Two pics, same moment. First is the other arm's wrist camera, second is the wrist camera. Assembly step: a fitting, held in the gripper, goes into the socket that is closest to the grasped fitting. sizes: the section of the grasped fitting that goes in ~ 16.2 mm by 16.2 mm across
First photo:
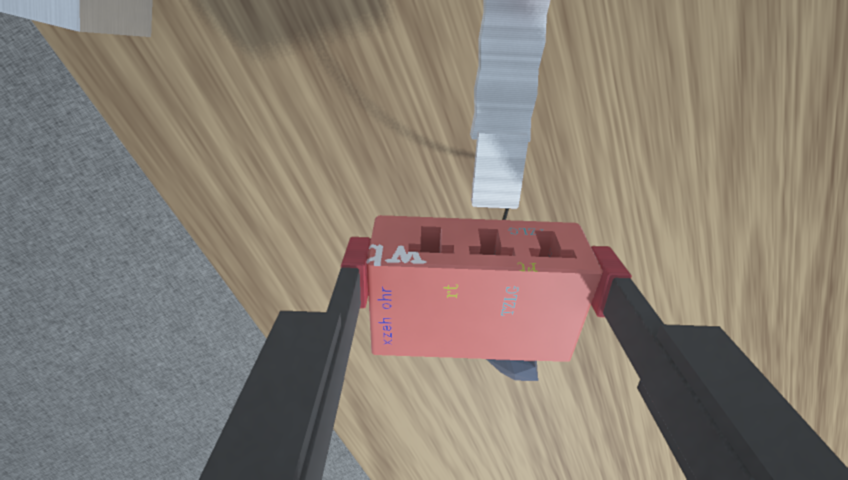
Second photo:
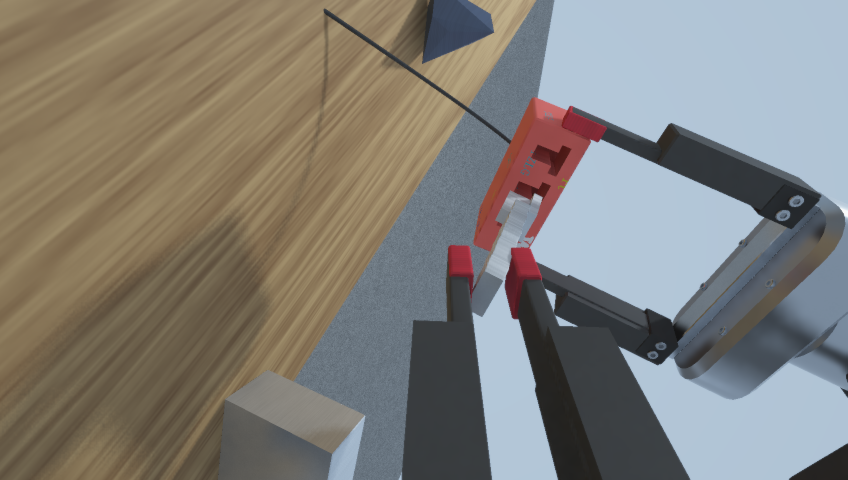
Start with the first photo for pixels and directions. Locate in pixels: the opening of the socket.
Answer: (490,241)
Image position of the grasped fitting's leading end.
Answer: (492,199)
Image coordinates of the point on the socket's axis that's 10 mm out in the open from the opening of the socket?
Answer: (493,219)
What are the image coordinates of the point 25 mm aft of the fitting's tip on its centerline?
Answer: (500,131)
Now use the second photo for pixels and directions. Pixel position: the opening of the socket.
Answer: (529,192)
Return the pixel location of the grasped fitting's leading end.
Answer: (521,202)
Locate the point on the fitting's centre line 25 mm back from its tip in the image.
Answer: (513,221)
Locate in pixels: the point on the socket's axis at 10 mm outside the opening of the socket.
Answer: (530,200)
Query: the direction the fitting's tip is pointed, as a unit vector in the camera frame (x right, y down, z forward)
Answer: [0.34, -0.43, 0.84]
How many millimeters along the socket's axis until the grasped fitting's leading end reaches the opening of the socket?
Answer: 15.6 mm
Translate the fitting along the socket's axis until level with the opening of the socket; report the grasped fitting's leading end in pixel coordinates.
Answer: (521,190)
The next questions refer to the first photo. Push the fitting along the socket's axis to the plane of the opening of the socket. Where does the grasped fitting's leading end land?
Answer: (486,234)
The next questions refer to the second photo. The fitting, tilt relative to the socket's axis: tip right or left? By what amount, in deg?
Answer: 8° right
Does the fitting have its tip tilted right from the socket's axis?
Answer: yes
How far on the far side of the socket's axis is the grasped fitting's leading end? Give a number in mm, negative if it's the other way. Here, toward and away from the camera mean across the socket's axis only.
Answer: -1.5
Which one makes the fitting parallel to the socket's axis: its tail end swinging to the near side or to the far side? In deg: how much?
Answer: 4° to the far side
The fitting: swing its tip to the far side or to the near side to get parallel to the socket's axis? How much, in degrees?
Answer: 4° to the near side
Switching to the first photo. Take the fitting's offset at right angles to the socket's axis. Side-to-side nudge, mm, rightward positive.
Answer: 1.7 mm
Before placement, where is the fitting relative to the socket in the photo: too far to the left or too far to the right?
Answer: It's too far to the left.
